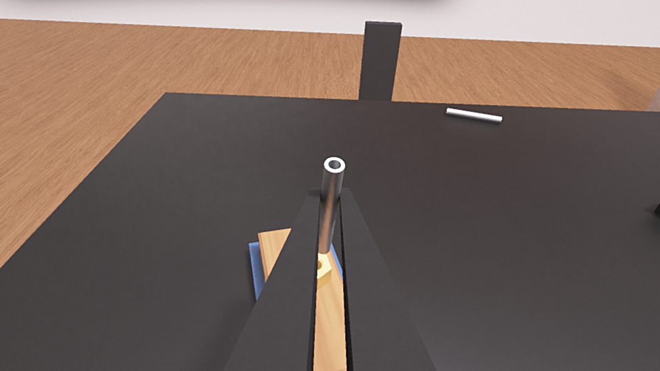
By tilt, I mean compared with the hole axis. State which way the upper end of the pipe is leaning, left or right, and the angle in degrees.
Right, 3 degrees

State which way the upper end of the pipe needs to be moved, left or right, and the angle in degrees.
Left, 3 degrees

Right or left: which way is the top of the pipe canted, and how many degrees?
Right, 3 degrees

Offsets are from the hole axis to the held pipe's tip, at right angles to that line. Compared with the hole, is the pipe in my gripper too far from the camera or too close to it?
It's too close to the camera.

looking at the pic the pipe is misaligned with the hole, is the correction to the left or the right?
to the left

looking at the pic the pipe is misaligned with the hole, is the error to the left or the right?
to the right

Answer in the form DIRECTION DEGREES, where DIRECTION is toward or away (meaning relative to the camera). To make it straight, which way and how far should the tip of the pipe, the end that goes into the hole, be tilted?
toward 15
